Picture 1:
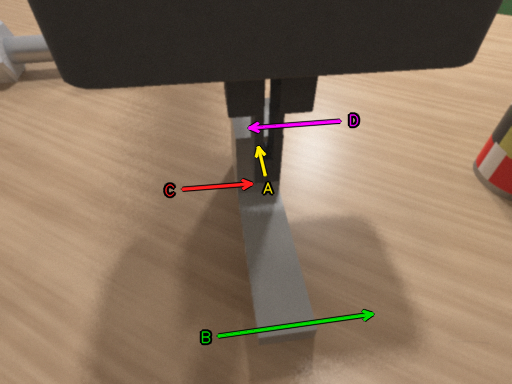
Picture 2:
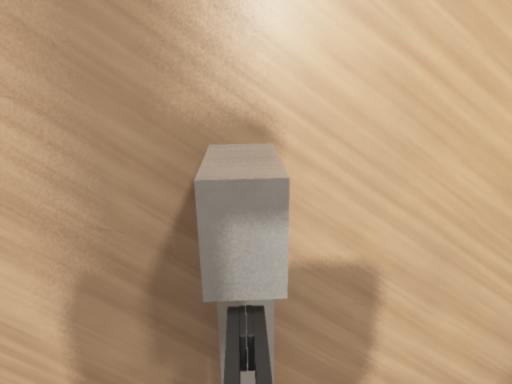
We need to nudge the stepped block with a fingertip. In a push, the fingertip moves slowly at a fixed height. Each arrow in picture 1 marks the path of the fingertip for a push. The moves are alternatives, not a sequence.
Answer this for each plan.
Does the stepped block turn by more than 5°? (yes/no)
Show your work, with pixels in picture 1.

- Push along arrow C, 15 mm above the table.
Center of mass: (258, 178)
Path: (183, 189) to (251, 183)
The line of the push goes through the center of mass.
That leaves almost no lever to turn it.
Answer: no

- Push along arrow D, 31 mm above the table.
Center of mass: (258, 178)
Path: (339, 121) to (250, 127)
Looking along the push, its line passes 35 mm right of the center of mass.
Pushing on the right turns it counterclockwise.
Answer: yes

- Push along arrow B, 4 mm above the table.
Center of mass: (258, 178)
Path: (218, 335) to (371, 314)
Looking along the push, its line passes 83 mm right of the center of mass.
Pushing on the right turns it counterclockwise.
Answer: yes
